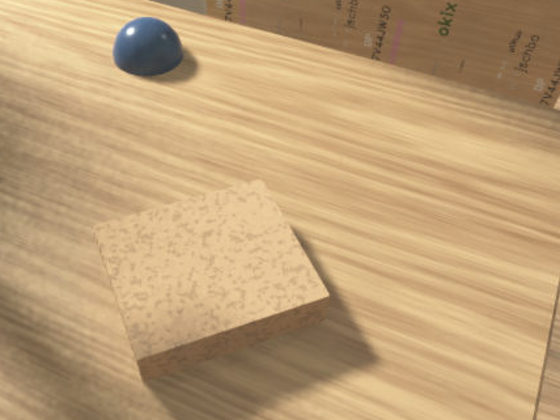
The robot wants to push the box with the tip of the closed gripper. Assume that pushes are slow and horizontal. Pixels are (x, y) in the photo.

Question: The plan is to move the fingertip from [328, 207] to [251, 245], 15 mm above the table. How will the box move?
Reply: It slides along with almost no turn.
